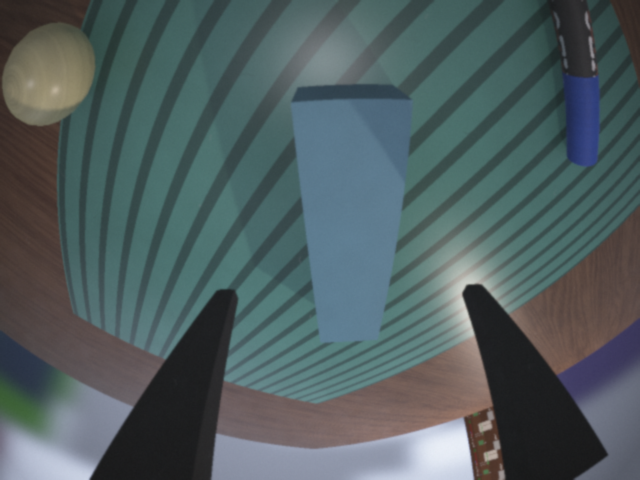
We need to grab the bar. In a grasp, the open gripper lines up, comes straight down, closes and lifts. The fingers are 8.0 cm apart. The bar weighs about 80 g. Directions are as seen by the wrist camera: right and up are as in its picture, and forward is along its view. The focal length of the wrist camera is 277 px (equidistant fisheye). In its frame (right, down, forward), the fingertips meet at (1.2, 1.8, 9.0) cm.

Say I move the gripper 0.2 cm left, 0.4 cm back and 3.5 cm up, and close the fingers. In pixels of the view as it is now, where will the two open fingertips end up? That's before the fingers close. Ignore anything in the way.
(228, 189) and (465, 189)

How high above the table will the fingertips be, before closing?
1.9 cm

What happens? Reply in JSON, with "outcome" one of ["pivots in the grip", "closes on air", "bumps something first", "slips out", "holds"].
{"outcome": "holds"}
